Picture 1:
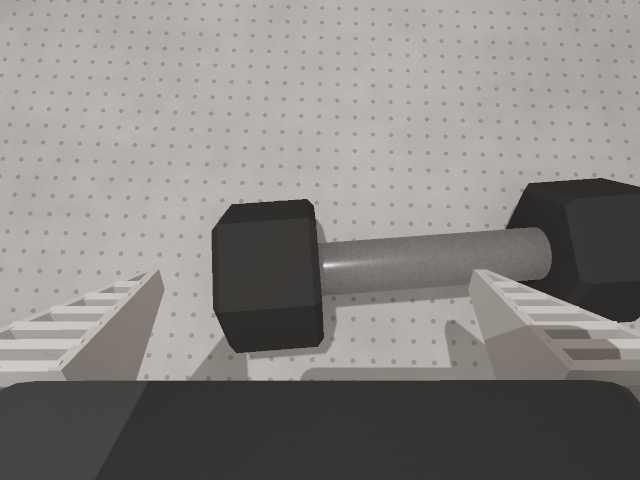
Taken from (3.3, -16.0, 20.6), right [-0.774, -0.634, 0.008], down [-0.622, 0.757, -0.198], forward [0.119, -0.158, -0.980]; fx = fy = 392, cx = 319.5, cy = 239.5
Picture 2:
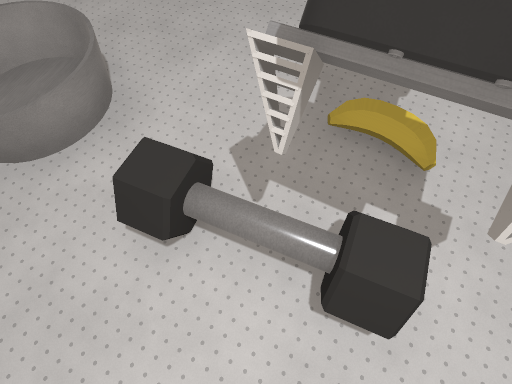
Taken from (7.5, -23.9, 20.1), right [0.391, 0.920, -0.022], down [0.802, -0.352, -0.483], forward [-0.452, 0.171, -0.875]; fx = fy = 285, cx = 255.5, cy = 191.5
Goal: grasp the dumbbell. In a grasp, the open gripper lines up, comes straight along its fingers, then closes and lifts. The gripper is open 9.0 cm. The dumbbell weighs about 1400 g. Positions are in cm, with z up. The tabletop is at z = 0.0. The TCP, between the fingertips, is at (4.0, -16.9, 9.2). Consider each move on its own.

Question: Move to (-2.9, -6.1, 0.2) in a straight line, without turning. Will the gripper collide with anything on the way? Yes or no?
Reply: Yes

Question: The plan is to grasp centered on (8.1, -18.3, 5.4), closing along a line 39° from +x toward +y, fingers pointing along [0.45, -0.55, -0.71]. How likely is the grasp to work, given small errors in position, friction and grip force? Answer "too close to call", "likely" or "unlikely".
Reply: unlikely
